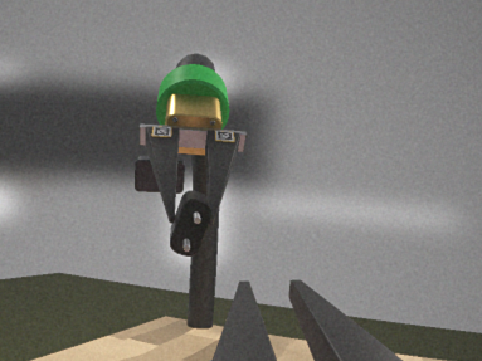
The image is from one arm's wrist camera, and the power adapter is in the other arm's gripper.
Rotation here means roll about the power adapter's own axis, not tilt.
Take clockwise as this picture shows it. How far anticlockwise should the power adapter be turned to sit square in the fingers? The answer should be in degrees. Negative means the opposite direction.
16
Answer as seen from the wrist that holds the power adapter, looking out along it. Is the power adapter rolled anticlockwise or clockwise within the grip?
Anticlockwise
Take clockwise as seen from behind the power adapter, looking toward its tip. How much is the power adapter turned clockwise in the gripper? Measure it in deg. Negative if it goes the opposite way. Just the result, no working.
-16
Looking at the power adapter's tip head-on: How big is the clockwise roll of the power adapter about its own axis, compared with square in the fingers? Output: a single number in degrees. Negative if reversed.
16
